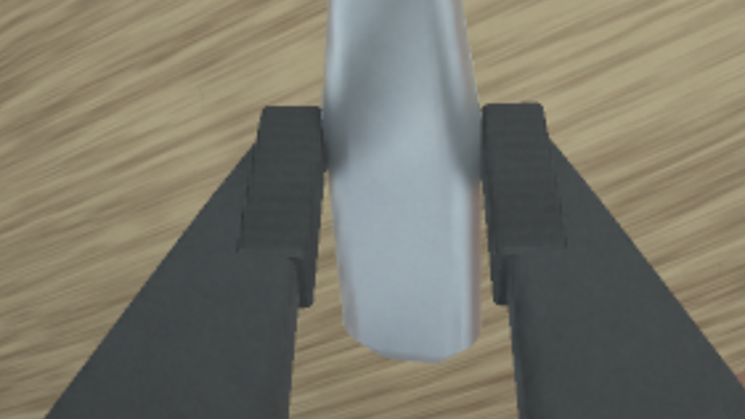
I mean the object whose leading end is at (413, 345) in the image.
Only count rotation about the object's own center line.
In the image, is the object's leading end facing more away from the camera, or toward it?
Away
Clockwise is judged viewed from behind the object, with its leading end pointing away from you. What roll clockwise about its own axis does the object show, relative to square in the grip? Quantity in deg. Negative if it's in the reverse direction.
12
